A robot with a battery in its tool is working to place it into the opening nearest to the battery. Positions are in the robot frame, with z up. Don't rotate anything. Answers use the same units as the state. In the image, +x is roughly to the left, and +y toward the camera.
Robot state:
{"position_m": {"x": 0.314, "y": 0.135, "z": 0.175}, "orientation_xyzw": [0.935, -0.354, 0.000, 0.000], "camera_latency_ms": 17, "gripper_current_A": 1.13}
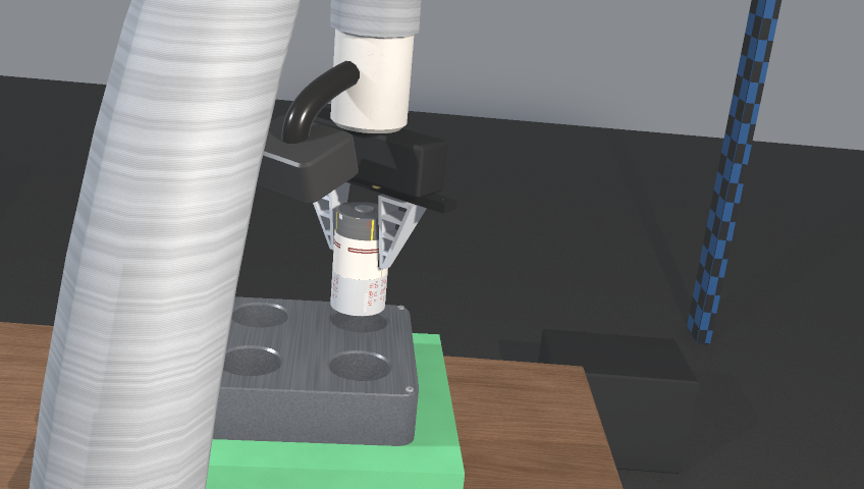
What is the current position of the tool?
{"x": 0.314, "y": 0.135, "z": 0.175}
